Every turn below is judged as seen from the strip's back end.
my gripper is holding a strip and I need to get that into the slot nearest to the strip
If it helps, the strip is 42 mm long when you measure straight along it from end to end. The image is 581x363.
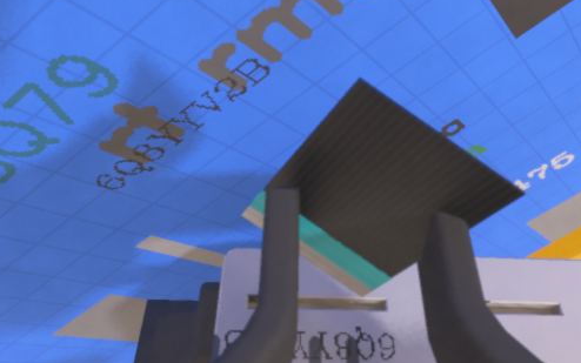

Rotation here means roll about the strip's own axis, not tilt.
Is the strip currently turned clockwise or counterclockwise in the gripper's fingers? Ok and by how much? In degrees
clockwise, 23°
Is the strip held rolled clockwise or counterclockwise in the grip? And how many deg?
clockwise, 23°
